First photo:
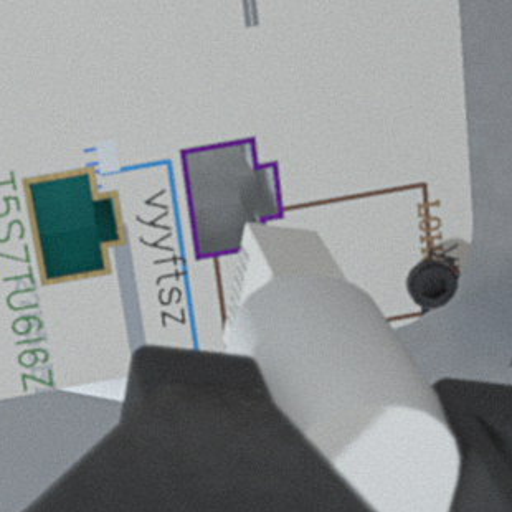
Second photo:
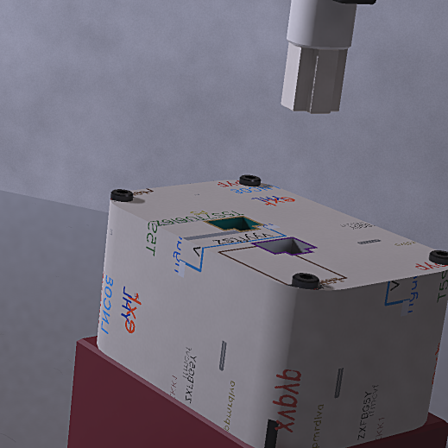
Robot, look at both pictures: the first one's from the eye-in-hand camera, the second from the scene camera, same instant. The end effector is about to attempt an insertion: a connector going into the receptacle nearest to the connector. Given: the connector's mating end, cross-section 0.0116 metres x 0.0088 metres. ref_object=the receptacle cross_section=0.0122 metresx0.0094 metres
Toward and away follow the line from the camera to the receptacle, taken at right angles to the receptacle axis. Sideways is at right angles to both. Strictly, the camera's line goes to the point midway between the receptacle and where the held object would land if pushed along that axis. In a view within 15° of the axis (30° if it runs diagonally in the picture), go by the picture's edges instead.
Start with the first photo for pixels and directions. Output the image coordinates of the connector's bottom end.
(268, 284)

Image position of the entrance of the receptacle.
(224, 199)

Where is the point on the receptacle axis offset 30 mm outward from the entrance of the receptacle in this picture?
(274, 300)

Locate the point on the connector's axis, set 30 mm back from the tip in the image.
(344, 436)

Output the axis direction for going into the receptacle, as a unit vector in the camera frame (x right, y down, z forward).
[-0.06, -0.37, 0.93]

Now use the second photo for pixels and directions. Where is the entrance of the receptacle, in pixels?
(284, 245)

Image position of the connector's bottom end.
(309, 108)

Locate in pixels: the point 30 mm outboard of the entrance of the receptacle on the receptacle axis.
(300, 122)

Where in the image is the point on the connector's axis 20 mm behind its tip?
(321, 22)

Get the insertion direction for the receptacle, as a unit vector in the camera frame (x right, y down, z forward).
[-0.07, 0.95, 0.31]

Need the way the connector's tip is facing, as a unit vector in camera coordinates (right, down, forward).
[-0.07, 0.95, 0.31]

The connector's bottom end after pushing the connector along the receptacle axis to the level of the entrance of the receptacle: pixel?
(291, 243)

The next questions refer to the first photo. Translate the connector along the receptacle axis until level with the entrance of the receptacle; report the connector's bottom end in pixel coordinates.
(214, 175)

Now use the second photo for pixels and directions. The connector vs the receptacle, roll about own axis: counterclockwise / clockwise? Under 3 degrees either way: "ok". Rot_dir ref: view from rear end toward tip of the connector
clockwise

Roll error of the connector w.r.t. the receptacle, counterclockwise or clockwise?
clockwise

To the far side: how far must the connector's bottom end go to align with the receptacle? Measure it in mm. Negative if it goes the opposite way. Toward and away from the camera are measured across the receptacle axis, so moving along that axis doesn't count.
-3

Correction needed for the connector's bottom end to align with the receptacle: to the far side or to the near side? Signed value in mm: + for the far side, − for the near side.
-3

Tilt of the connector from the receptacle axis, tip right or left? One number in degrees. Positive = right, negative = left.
0
